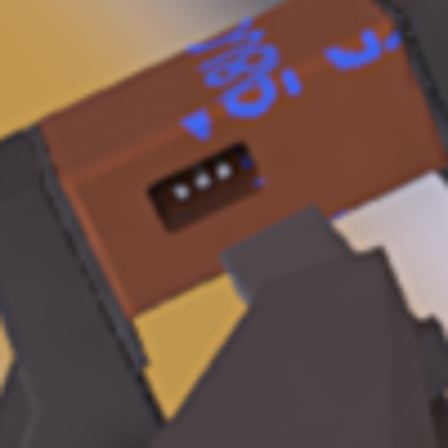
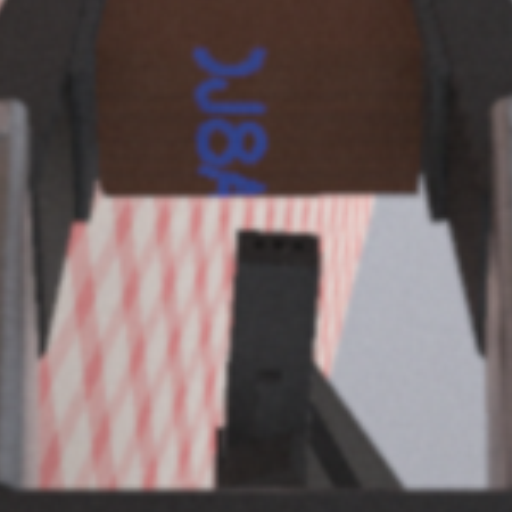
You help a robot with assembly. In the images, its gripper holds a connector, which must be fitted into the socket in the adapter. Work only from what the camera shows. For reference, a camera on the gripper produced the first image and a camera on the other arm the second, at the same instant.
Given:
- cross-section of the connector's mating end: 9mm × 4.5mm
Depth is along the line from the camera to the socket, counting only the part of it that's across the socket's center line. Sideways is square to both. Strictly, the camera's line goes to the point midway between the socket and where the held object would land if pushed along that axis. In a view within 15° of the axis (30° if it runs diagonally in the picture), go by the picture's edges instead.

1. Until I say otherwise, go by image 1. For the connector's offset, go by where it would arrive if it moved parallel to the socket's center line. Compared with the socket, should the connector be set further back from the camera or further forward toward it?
Further forward

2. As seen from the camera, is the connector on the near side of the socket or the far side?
far

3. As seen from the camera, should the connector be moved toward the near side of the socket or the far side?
near

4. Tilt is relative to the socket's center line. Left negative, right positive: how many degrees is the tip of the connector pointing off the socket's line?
-4.2°

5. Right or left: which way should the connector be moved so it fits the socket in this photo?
left

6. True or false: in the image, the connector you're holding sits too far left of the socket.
False

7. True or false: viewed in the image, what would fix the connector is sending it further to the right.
False
